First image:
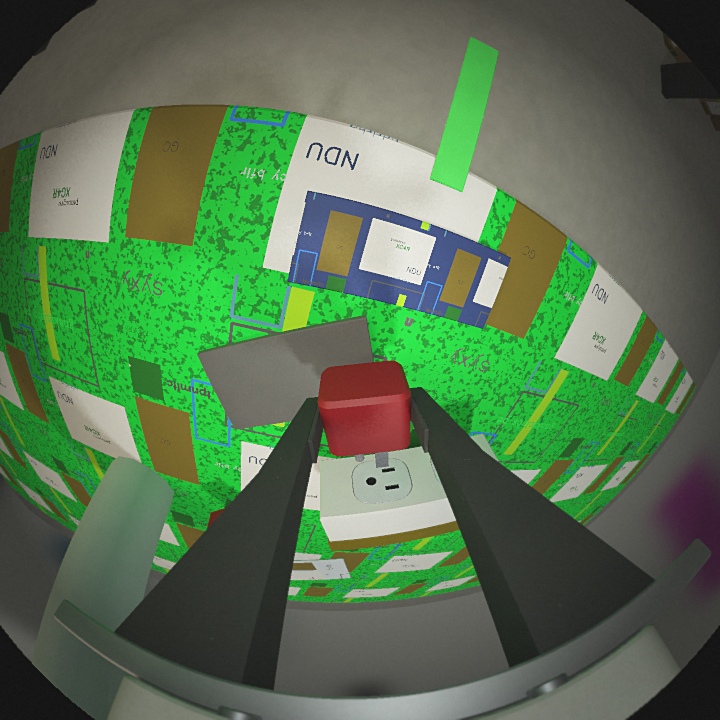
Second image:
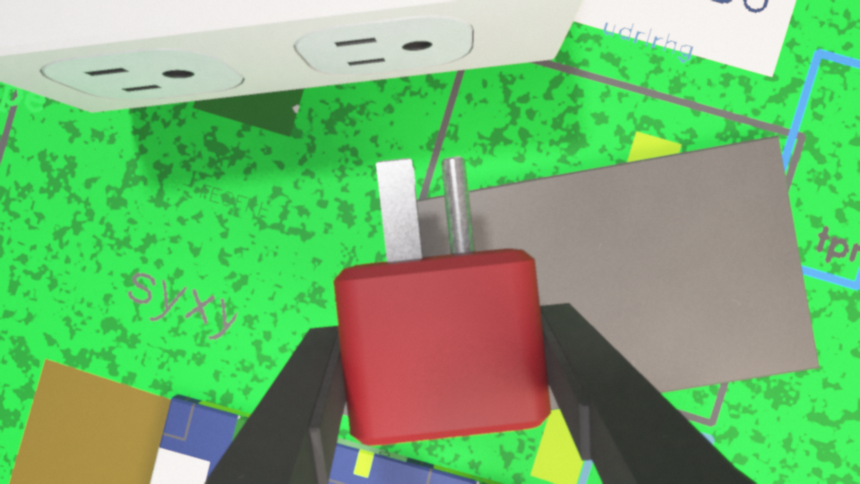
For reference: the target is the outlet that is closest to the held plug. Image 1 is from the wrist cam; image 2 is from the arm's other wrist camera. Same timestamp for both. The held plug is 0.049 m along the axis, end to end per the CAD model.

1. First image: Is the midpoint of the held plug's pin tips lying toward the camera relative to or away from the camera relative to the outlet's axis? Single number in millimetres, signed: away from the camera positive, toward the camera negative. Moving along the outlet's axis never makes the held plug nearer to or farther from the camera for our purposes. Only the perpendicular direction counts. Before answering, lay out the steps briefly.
The first image: tip at (371, 458), outlet at (381, 479)
The second image: tip at (422, 161), outlet at (387, 49)
Let g be the gap along the axis, d the offset away from the first image's camera, and s the offset to the right in the first image
s ≈ -4.6 mm
In the first image it looks 11.7 mm out along the axis: 0.57 g + 0.82 d + 0.02 s = 11.7
In the second image it looks 21.1 mm out along the axis: 0.95 g + 0.3 d = 21.1
Solving: g = 22.6 mm, d = -1.4 mm
So: -1.4

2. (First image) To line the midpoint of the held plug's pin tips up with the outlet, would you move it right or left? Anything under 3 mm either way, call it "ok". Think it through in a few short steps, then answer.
Tip at (371, 458), outlet at (381, 479)
Gap along the axis ≈ 22.6 mm
Pushed straight in, it lands at (373, 482)
Its miss has a component of 8.0 px left
Scale that way ≈ 1.75 px/mm
Offset = 8.0 / 1.75 = 4.6 mm
So: Right
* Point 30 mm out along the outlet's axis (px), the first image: (379, 445)
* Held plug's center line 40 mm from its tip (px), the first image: (364, 397)
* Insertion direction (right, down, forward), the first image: [0.09, 0.86, 0.50]
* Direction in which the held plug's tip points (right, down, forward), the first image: [0.10, 0.86, 0.50]
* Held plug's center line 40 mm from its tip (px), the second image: (444, 367)
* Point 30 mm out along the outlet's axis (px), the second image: (402, 202)
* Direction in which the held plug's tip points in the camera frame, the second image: [-0.11, -0.99, 0.00]
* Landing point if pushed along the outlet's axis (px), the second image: (410, 44)
